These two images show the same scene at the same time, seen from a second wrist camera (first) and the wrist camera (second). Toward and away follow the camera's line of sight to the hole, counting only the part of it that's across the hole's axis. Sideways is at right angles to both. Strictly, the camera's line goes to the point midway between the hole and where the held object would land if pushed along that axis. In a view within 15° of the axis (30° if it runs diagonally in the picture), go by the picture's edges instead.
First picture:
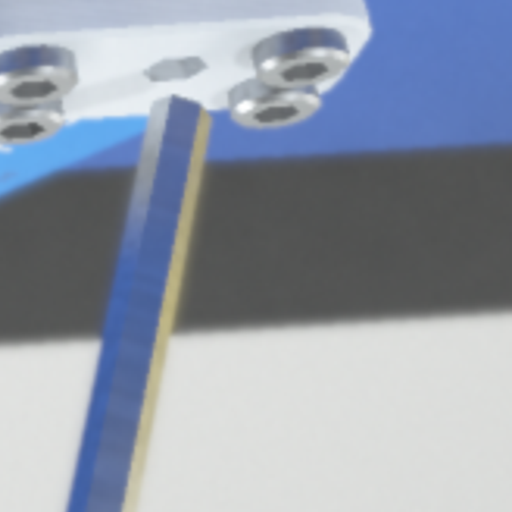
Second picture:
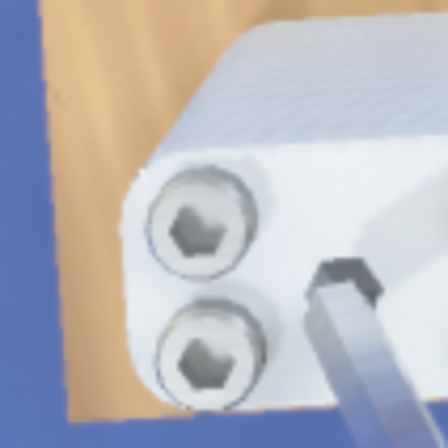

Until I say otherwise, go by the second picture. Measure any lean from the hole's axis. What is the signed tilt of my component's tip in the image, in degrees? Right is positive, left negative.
-20°
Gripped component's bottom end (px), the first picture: (182, 106)
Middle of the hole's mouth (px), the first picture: (175, 69)
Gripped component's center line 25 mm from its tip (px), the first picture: (113, 449)
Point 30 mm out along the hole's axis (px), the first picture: (258, 502)
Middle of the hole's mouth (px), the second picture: (344, 293)
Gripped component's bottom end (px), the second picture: (336, 313)
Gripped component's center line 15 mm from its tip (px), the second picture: (389, 421)
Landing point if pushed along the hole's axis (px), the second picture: (344, 293)
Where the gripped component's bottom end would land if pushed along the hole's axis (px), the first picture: (175, 69)
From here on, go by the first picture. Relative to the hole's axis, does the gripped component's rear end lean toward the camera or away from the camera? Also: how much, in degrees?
Toward, 7°
